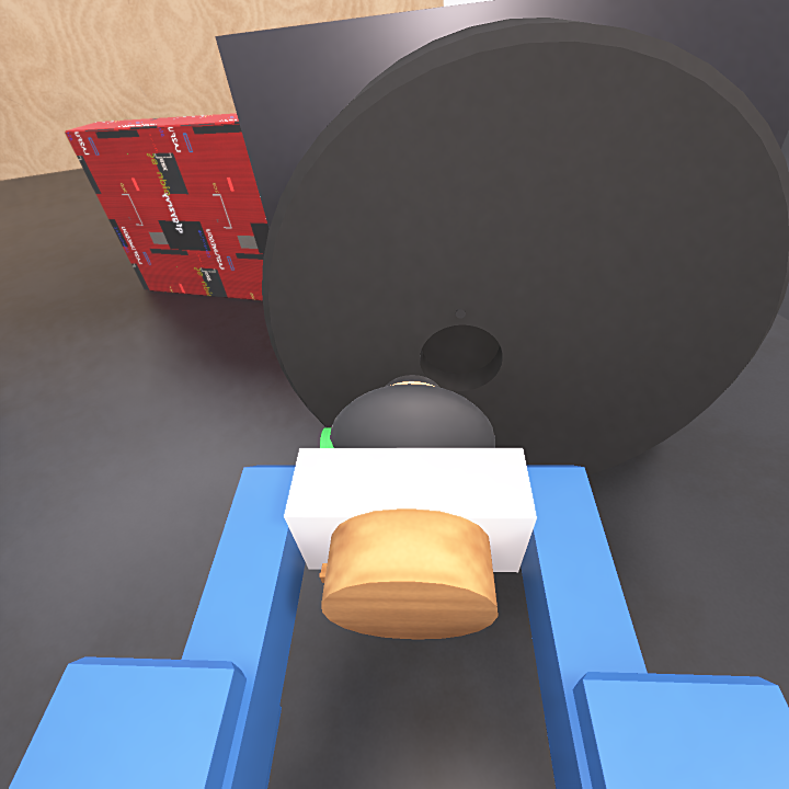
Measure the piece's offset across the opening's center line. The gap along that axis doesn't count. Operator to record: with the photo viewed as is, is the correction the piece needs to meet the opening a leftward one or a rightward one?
Rightward
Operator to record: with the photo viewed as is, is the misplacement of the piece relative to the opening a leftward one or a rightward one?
Leftward
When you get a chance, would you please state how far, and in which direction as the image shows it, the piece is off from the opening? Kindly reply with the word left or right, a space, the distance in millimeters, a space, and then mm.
left 10.1 mm
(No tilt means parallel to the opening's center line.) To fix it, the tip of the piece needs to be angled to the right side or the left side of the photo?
It needs to be angled to the right side.
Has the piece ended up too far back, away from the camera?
Yes
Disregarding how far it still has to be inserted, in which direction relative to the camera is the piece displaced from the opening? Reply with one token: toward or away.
away
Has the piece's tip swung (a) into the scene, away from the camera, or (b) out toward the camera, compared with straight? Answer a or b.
b
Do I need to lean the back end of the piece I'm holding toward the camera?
Yes.
